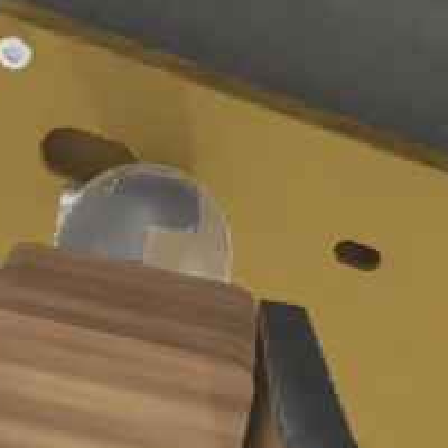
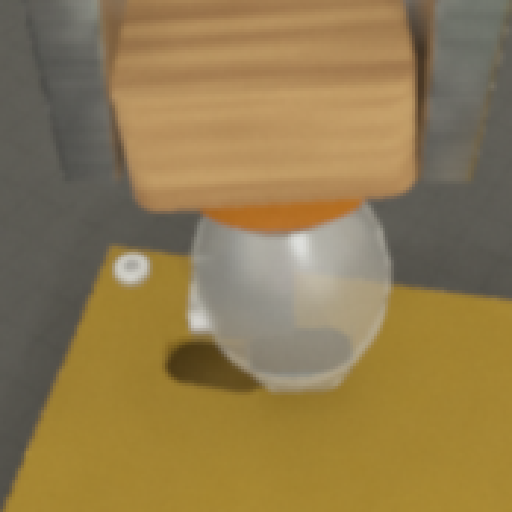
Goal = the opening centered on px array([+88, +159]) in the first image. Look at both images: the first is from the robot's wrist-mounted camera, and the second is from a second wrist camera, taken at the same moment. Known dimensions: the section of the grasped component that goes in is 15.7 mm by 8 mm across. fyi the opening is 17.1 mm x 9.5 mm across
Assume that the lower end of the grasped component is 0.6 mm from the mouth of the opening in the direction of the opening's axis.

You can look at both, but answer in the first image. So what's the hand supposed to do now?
Swing the grasped component's back end 4 deg right, pivoting on its leading end. Turn it 11 deg clockwise, as seen from its back end. Shift the grasped component 12.8 mm left and 3.1 mm closer to the camera. Then slide it straight in.

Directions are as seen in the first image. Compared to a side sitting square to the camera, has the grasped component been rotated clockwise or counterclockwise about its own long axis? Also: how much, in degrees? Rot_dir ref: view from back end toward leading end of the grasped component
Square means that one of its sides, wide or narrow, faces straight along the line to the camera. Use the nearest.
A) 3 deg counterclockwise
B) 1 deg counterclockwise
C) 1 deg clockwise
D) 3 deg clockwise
A

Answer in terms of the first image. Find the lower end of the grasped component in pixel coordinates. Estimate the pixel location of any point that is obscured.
(158, 188)

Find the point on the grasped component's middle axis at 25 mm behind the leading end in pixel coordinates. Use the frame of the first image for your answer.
(141, 260)

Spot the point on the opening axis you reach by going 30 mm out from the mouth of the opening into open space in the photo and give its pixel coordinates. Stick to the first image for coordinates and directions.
(68, 248)

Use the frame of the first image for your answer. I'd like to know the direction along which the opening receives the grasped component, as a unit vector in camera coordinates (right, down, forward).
[0.10, -0.30, 0.95]

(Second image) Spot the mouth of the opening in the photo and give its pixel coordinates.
(218, 360)

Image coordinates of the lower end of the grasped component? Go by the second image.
(302, 373)

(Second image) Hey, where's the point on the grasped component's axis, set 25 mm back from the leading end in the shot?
(289, 263)

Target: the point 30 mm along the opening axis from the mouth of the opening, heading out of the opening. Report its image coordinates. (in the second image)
(208, 228)

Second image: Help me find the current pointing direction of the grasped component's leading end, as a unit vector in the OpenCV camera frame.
[0.09, 0.79, 0.61]

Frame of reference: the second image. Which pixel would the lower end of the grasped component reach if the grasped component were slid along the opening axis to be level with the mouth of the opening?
(302, 375)

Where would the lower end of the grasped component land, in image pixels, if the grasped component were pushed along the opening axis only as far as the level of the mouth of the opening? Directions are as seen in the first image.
(158, 187)
